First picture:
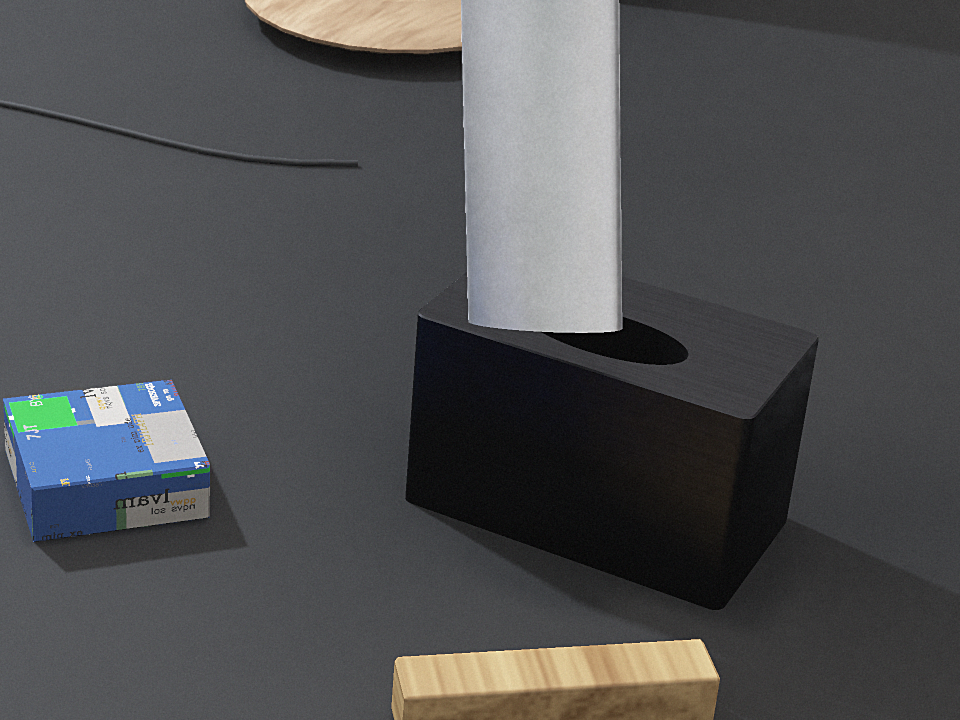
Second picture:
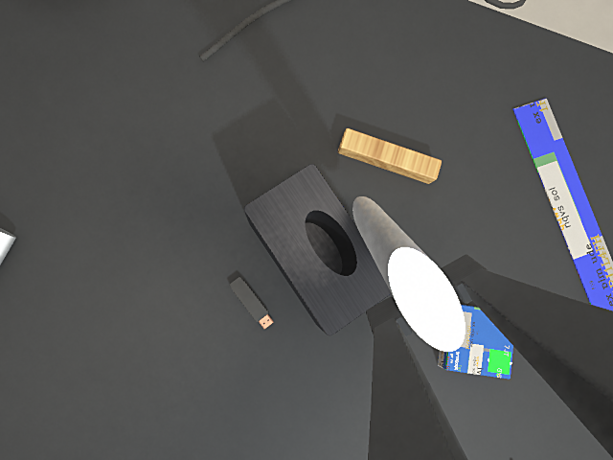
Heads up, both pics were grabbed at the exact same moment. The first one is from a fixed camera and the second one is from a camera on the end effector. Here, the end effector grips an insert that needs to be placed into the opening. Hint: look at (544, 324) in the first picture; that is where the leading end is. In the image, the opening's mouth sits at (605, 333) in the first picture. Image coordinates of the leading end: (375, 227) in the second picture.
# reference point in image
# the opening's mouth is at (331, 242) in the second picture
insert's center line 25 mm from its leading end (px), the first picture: (542, 222)
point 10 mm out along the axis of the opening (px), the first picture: (609, 298)
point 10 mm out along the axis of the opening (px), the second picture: (333, 241)
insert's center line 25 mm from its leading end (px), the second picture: (382, 237)
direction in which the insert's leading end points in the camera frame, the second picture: [0.00, -0.23, 0.97]
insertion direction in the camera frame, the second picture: [-0.08, 0.10, 0.99]
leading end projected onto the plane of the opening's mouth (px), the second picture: (370, 229)
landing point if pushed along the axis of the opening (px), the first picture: (539, 366)

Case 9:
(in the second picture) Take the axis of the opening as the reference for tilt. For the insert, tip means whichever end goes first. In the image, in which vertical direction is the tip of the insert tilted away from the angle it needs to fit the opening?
Up

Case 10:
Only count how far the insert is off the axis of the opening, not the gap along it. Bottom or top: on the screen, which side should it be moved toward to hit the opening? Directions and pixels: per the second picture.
bottom

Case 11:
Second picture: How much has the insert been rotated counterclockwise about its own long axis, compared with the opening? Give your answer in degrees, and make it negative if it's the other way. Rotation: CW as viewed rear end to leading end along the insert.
-2

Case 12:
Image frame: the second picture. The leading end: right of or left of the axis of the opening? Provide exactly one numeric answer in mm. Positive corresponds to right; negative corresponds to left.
24.0

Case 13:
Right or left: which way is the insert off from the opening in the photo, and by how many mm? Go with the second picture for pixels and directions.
Right, 24.0 mm

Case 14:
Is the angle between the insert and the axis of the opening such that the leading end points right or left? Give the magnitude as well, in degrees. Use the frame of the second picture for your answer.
4 deg right

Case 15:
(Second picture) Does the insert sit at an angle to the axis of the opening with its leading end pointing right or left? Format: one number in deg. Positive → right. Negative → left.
4
